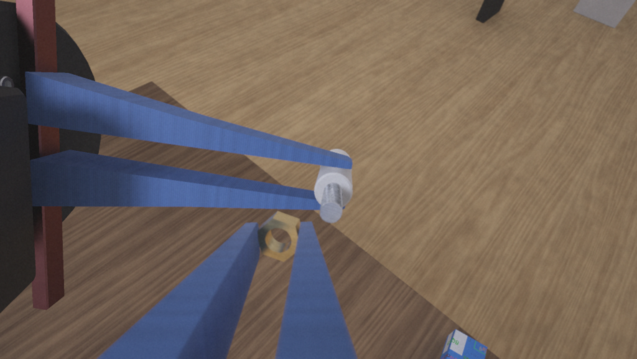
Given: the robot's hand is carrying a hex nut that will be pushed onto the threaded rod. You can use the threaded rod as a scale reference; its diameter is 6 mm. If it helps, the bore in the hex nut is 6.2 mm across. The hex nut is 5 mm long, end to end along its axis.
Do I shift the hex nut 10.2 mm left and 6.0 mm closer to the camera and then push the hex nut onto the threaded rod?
Not yet. That move goes the wrong way. Swing the hex nut's tail end 3.4° right and 2.7° closer to the camera, pivoting on its leading end. Move the hex nut 10.2 mm right and 6.0 mm closer to the camera. Then slide it straight on.
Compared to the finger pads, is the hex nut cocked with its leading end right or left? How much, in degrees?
right, 7.7°
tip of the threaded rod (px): (330, 212)
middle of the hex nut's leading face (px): (283, 231)
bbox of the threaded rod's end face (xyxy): [319, 201, 342, 223]
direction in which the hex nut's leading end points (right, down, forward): [0.14, -0.27, 0.95]
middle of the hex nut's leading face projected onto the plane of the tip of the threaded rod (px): (286, 223)
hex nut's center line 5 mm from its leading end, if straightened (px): (279, 239)
